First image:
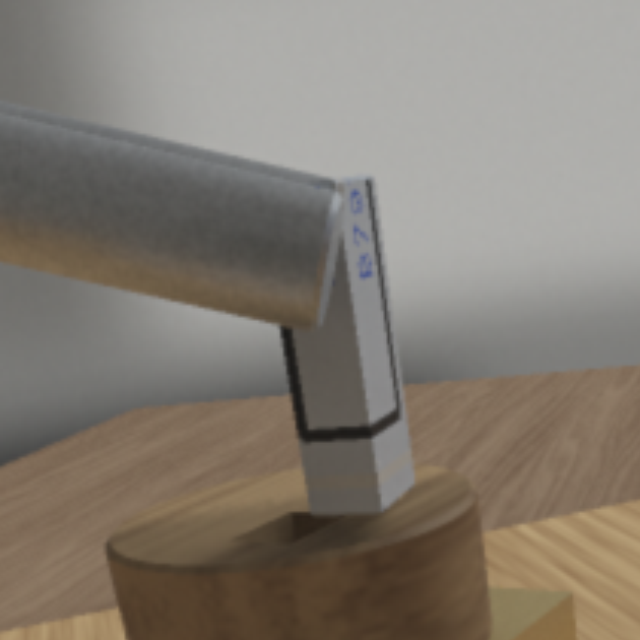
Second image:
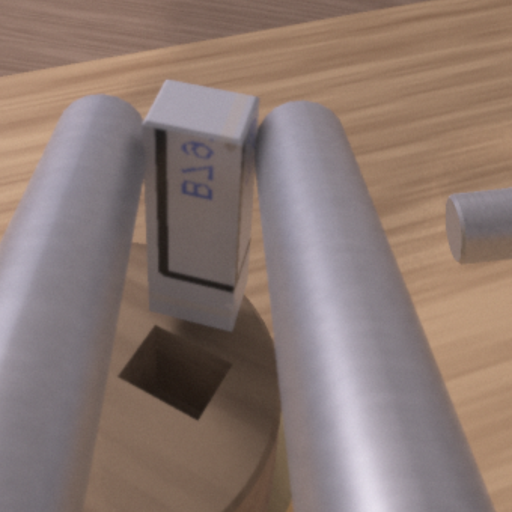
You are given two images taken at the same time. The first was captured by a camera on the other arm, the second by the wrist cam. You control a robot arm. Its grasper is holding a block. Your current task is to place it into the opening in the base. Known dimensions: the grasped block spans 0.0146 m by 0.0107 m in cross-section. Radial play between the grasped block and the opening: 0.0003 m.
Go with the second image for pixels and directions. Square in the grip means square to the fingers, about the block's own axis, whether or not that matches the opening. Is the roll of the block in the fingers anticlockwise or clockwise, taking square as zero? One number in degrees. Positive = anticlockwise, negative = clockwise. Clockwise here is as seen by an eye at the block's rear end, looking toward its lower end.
-15
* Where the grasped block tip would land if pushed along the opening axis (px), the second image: [199, 309]
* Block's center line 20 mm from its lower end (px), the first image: [343, 360]
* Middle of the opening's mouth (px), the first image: [291, 526]
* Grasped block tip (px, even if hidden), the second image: [199, 297]
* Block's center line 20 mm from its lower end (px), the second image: [200, 217]
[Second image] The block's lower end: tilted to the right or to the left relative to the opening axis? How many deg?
0°
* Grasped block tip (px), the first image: [364, 502]
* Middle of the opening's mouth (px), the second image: [175, 370]
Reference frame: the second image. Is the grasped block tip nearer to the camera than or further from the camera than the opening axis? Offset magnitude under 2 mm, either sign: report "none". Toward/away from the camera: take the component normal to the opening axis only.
Further
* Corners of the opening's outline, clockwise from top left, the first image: [228, 540], [291, 511], [351, 513], [290, 543]
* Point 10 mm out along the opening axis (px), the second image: [175, 333]
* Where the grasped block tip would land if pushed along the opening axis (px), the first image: [368, 524]
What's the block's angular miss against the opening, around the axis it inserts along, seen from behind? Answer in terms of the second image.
14 degrees counterclockwise
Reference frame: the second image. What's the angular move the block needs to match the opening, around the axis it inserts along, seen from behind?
14 degrees clockwise
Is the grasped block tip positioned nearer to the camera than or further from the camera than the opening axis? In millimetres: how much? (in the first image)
5.3 mm nearer
